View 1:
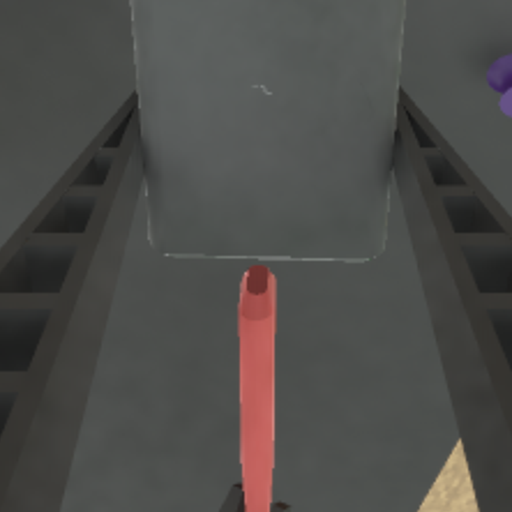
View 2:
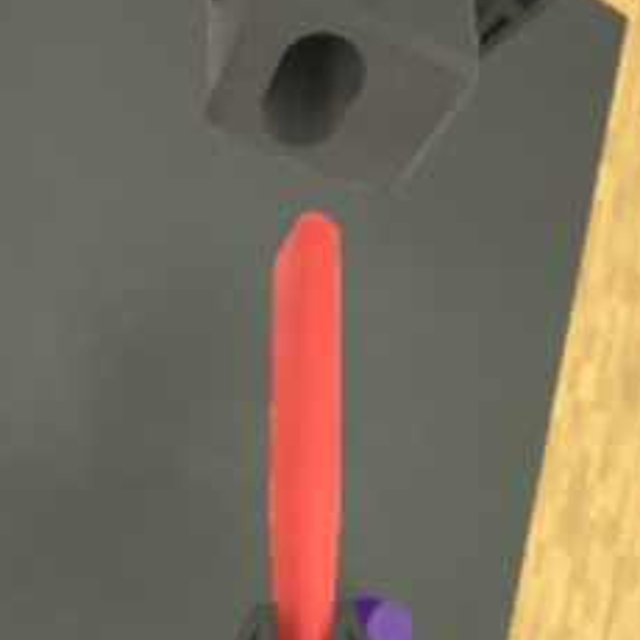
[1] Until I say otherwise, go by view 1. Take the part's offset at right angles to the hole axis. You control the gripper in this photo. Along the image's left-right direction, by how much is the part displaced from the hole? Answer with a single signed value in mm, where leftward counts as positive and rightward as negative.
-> -3 mm

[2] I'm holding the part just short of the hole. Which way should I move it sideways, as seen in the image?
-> Left.

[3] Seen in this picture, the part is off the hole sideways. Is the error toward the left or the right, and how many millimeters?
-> Toward the right, 3 mm

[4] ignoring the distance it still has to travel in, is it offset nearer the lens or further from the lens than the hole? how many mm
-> further from the lens, 7 mm
